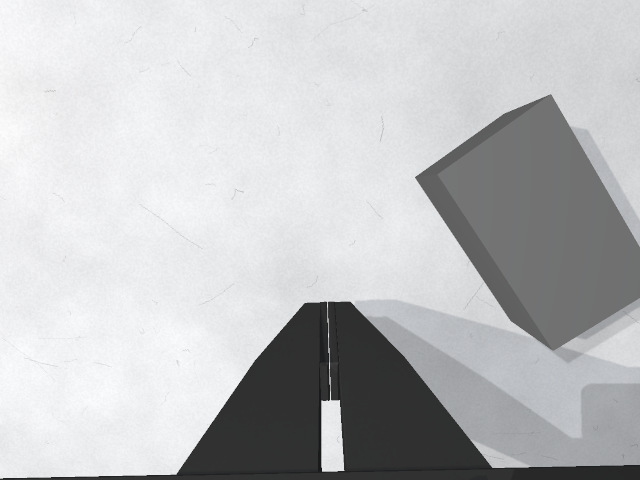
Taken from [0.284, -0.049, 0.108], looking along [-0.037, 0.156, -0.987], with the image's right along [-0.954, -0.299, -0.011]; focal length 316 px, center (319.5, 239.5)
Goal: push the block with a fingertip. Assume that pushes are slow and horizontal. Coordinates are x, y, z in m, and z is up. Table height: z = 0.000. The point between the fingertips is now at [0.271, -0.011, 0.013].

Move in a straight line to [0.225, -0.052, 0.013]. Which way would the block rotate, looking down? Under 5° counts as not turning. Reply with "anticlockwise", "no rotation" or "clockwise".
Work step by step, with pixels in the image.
The push goes from [327, 316] to [512, 237].
In the image, it goes mostly right.
The center of mass is at [527, 226]. Projected to the push's height, it's at [531, 227].
The push's line passes through the center of mass.
Pushing right, through the center of mass, slides it with almost no turn.
Answer: no rotation

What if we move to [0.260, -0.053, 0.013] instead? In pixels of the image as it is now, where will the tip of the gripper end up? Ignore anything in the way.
[403, 200]

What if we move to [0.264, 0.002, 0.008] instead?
[336, 352]
